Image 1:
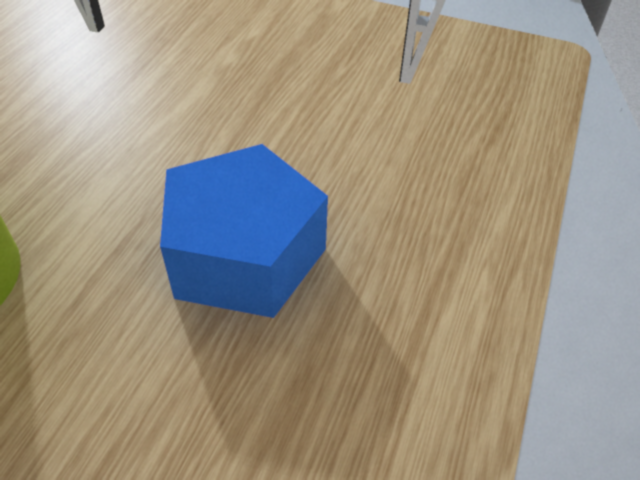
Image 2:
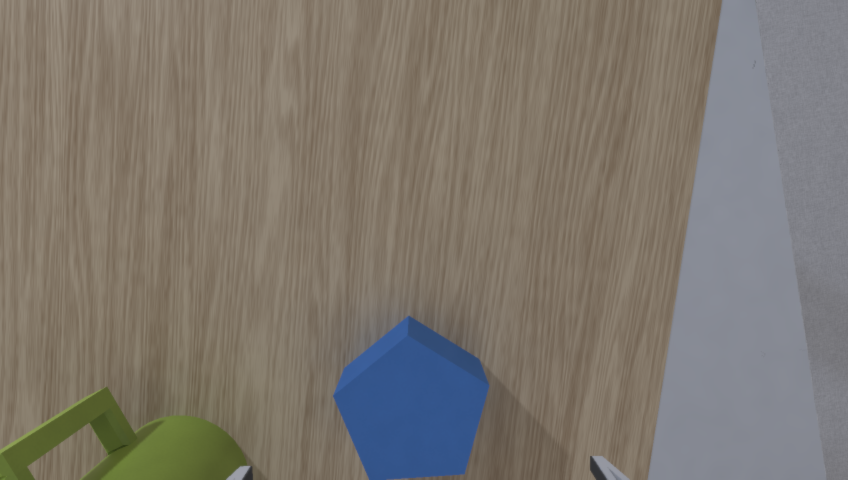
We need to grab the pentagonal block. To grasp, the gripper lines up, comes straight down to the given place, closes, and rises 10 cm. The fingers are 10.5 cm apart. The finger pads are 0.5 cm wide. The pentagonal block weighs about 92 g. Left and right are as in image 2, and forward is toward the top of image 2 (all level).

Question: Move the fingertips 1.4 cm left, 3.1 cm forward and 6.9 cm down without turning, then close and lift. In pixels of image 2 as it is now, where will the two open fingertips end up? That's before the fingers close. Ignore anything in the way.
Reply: (270, 317) and (504, 311)

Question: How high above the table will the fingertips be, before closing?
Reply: 2.4 cm

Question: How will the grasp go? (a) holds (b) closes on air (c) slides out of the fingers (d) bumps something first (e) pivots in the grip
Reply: b

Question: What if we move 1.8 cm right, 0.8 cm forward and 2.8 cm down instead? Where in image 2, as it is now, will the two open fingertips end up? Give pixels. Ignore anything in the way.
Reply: (327, 407) and (611, 399)

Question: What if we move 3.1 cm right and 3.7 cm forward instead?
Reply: (352, 356) and (695, 347)
